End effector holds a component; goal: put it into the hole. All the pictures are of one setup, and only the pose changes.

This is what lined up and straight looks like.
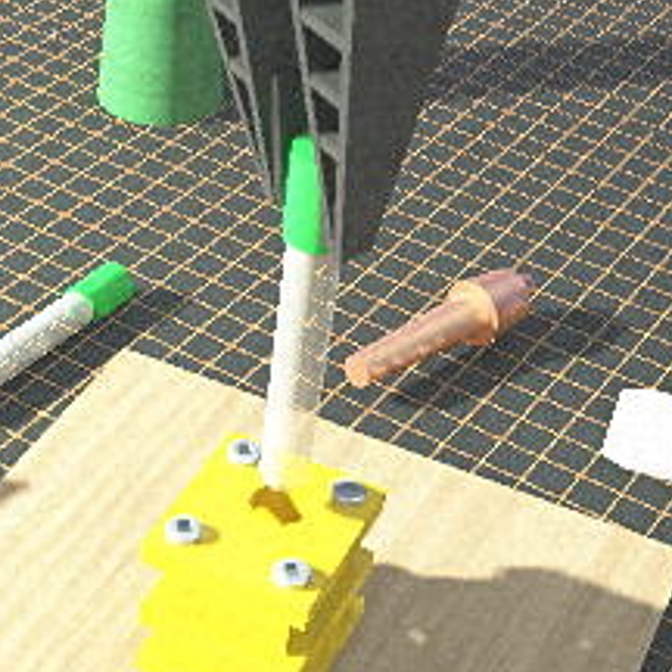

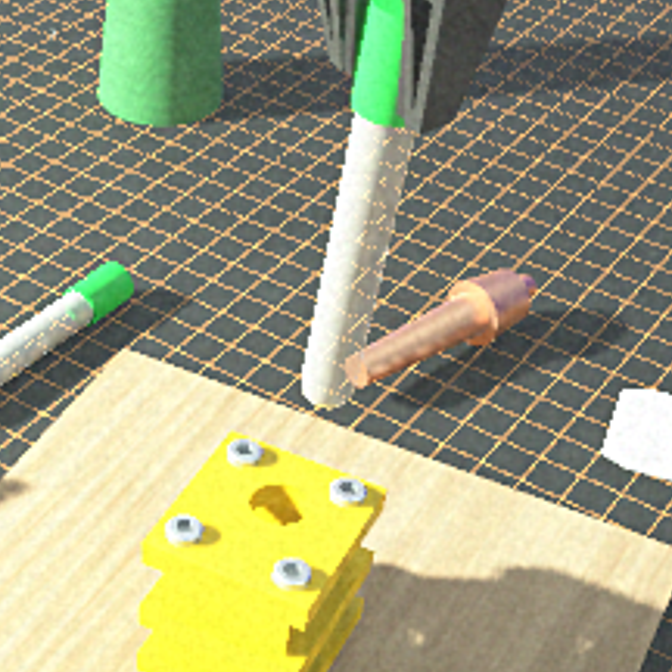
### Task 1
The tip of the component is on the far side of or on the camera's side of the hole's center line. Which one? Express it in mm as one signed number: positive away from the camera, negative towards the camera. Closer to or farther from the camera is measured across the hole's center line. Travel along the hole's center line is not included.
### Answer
-6.6
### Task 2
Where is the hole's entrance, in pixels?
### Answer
(279, 504)

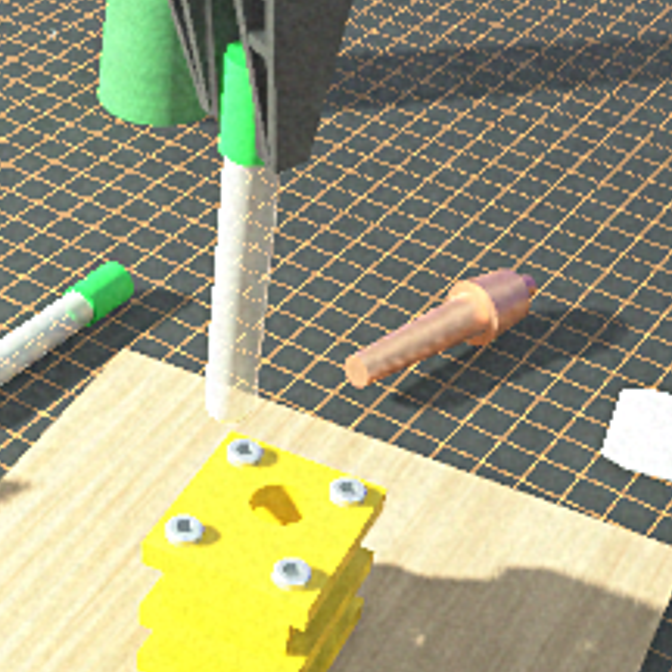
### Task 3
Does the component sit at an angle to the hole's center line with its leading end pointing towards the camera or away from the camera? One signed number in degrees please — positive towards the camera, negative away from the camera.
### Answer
0
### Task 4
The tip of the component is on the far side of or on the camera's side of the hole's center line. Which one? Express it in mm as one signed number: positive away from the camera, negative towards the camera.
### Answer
2.0
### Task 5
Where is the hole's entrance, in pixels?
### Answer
(279, 504)

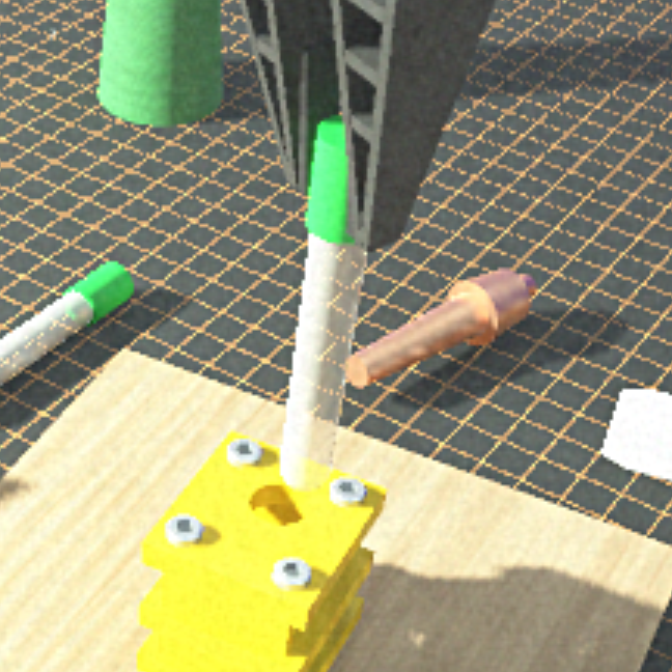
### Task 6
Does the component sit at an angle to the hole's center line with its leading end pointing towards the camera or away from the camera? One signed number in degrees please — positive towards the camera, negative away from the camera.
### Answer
0
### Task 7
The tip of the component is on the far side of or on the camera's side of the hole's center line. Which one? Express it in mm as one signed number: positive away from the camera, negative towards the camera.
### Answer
-5.5
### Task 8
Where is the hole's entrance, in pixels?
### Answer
(279, 504)

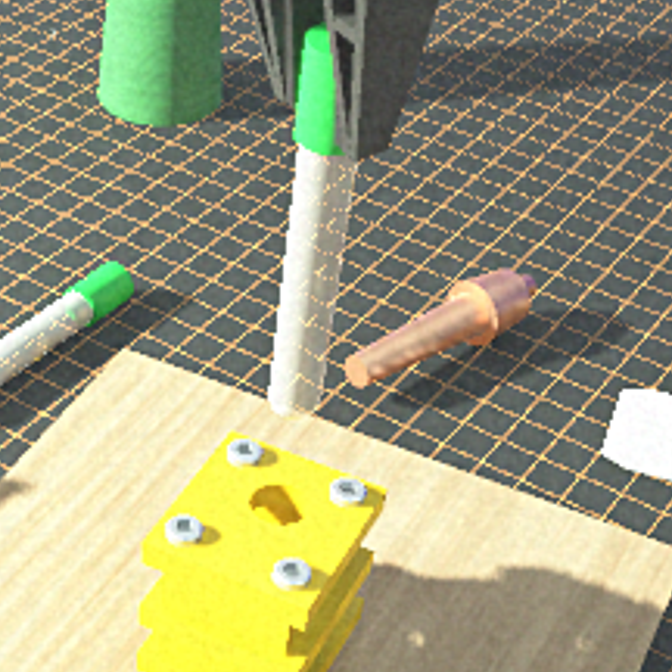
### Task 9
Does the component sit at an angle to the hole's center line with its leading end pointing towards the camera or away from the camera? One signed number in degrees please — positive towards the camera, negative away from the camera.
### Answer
0
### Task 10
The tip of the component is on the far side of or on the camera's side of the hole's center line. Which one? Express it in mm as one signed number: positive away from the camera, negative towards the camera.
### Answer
-0.1
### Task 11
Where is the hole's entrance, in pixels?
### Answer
(279, 504)

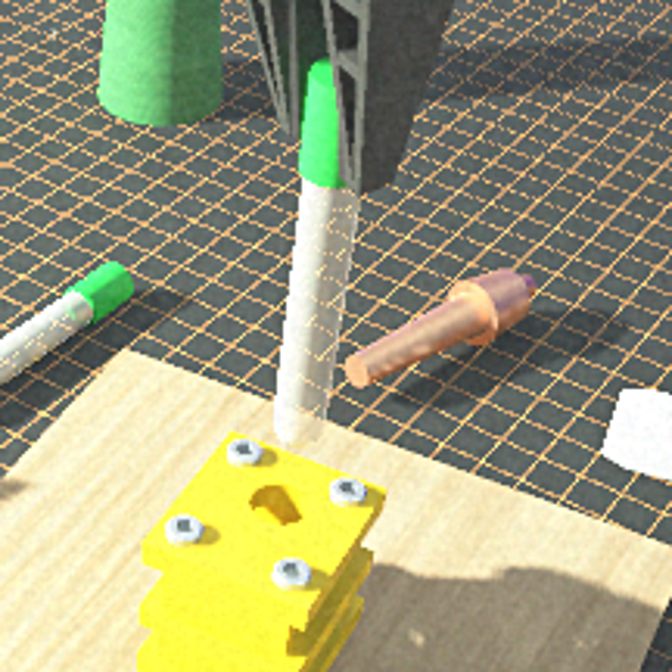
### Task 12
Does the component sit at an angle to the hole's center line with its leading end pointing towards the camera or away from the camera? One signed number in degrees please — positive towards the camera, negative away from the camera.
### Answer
0
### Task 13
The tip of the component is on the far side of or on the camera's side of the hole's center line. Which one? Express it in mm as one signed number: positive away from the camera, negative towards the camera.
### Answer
-3.1
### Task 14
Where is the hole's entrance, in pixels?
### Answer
(279, 504)
